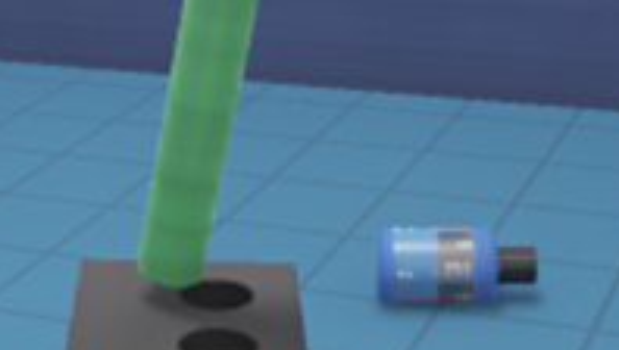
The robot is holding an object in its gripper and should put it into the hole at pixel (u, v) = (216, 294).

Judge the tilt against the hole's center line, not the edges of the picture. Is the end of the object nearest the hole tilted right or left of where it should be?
left
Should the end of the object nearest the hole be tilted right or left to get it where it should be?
right
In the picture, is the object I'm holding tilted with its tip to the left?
Yes
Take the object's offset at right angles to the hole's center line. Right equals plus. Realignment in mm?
5 mm
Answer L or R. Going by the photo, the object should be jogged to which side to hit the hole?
R
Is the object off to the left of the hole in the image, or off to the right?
It's off to the left.
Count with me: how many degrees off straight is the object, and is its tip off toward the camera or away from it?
3 degrees, away from the camera.
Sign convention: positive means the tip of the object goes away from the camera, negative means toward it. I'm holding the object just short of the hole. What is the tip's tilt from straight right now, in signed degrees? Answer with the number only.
3
